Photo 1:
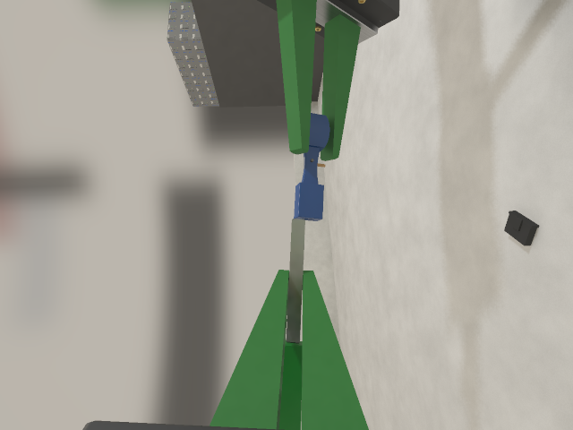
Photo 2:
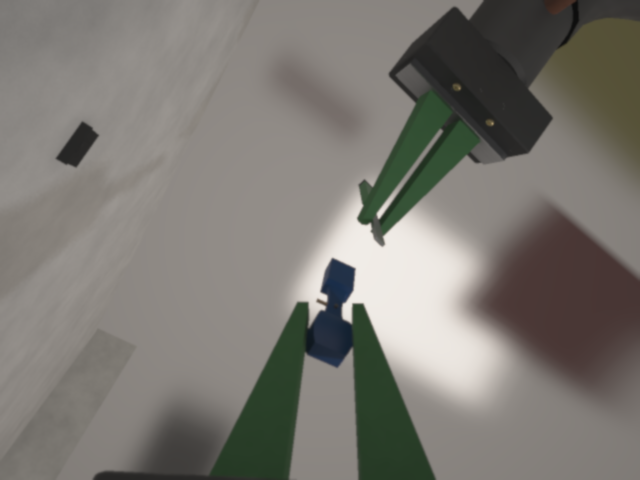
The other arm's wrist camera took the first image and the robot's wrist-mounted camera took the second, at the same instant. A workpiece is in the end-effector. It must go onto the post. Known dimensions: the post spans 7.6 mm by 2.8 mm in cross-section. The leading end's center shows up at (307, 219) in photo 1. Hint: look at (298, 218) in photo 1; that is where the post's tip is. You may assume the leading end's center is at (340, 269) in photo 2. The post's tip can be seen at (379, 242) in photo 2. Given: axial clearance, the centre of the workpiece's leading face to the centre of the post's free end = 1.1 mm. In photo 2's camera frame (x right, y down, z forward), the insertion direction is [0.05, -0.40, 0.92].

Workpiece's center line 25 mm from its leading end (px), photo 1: (309, 182)
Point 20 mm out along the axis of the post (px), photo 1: (300, 183)
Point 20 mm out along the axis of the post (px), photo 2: (383, 257)
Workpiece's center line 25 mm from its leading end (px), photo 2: (336, 293)
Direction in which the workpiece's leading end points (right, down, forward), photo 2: [0.13, -0.47, 0.87]
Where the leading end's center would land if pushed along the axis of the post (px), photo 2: (340, 268)
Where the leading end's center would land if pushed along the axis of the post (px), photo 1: (307, 220)

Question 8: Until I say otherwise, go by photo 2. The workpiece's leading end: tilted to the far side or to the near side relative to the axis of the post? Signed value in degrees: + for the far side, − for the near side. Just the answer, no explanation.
-4

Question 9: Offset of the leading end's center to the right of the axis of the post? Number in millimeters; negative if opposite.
-25.8

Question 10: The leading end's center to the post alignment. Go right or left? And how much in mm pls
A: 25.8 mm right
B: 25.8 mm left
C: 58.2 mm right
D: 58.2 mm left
A

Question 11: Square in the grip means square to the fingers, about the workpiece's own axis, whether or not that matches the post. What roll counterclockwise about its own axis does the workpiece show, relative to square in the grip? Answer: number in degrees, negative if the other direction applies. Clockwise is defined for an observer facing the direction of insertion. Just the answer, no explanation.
-25

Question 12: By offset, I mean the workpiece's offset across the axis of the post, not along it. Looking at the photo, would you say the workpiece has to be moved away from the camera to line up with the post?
No

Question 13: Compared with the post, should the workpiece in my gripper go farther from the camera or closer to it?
It should go closer to the camera.

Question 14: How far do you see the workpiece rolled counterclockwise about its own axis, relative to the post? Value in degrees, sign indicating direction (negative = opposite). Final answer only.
19

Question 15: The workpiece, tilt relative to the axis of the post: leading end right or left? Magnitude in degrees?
5 degrees right

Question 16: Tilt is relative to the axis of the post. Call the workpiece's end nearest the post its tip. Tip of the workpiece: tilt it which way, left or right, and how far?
5° to the left
